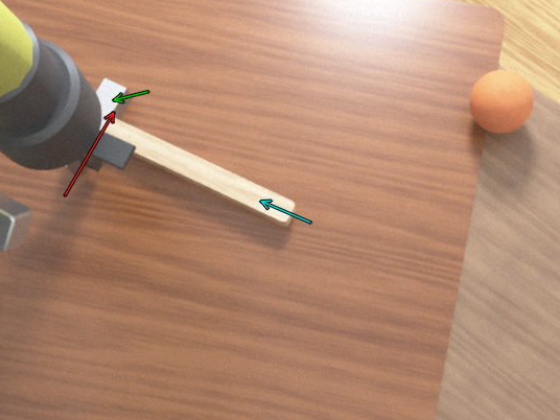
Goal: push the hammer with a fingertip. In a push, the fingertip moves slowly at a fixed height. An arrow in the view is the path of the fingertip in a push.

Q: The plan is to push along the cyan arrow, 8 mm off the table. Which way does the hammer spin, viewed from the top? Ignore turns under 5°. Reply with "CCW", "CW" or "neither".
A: neither
